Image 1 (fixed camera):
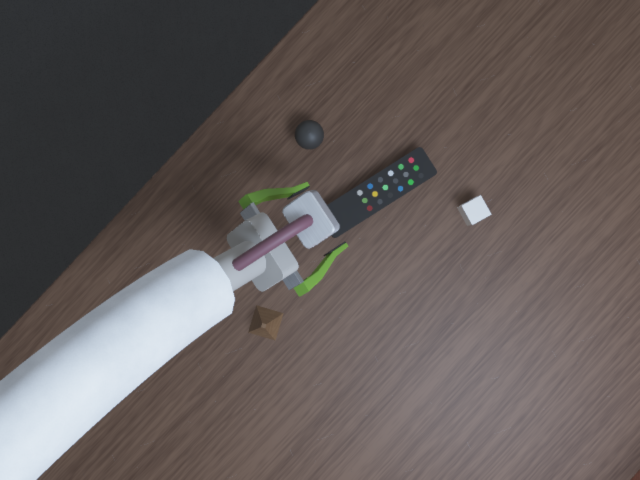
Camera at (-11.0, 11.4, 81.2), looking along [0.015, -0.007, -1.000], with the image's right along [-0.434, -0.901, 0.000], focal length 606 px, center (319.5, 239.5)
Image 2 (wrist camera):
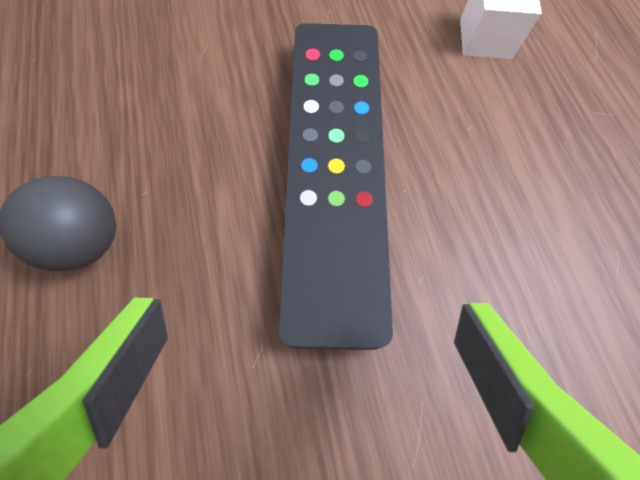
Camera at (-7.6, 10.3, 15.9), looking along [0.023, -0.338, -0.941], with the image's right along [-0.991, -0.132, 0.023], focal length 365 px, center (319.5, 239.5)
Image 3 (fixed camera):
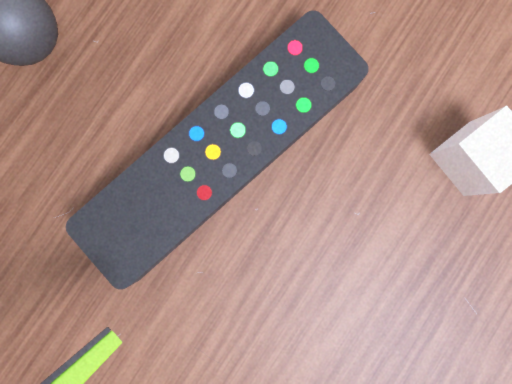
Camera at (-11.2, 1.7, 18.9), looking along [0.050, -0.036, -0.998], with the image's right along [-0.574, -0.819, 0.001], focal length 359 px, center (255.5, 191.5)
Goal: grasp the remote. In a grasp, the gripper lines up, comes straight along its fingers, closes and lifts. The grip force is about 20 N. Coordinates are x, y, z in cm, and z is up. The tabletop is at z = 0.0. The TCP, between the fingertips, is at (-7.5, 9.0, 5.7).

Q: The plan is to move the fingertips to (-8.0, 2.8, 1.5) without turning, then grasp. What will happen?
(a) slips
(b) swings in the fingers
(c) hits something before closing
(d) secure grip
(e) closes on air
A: d

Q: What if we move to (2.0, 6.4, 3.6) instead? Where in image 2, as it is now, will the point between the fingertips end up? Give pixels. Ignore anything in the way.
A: (61, 218)

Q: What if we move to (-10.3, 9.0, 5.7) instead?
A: (415, 335)

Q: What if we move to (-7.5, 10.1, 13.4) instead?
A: (293, 329)

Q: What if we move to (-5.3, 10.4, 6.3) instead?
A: (217, 360)

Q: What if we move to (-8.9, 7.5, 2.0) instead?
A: (355, 298)

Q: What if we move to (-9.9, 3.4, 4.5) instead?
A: (401, 174)

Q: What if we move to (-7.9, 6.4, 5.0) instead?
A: (335, 240)
